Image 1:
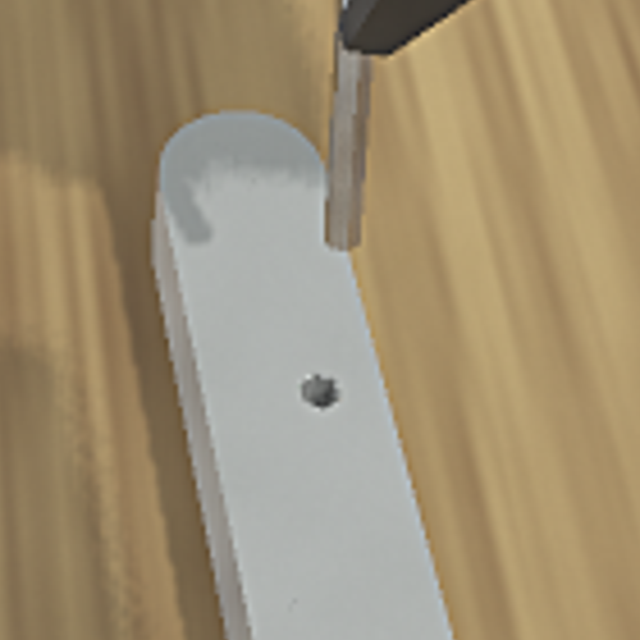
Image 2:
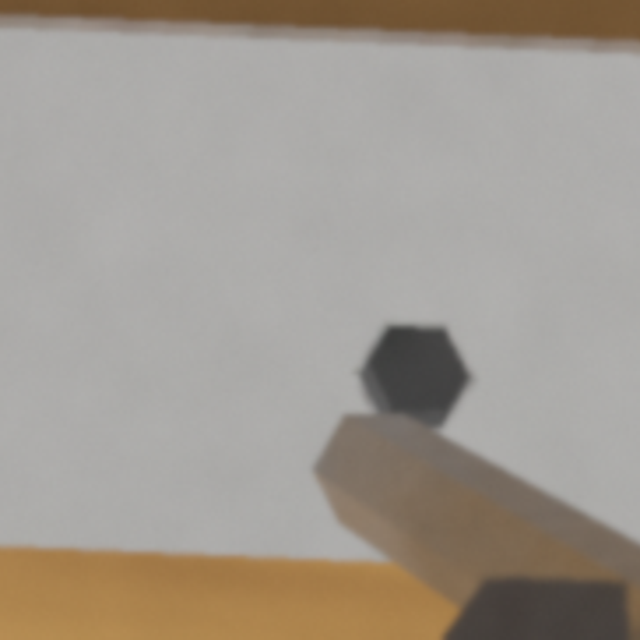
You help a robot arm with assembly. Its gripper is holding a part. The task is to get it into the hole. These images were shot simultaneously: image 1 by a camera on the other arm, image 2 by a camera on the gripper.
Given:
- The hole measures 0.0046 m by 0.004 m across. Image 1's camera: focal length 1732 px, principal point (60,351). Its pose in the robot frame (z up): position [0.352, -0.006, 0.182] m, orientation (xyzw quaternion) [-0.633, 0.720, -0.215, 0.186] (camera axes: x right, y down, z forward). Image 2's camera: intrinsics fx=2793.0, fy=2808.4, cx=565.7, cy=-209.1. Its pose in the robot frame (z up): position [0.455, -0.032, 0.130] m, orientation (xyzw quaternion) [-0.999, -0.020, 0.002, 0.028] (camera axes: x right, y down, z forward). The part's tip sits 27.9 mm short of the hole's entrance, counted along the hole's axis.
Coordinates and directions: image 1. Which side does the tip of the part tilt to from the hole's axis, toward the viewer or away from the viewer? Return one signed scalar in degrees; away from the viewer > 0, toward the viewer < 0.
-20

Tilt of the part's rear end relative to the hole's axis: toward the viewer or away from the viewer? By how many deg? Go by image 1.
away, 20°
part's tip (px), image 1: (341,243)
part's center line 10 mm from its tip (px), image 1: (347,154)

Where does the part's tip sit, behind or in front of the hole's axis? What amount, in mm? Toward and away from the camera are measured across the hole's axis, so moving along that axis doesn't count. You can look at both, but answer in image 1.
in front, 0.5 mm
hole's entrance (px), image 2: (415,377)
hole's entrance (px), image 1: (320,390)

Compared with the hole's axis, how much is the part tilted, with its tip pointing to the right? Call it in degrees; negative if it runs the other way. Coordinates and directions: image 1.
8
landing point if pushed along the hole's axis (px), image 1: (306,391)
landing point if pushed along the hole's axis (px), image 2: (418,338)

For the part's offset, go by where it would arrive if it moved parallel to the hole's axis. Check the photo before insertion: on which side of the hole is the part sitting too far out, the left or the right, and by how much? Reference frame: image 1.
The left, 1.5 mm

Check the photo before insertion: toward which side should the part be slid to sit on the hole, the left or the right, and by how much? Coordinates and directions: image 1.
The right, 1.5 mm
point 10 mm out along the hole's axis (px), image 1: (332,341)
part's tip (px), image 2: (368,466)
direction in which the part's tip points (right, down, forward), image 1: [0.04, 0.82, 0.58]
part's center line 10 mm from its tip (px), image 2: (481,536)
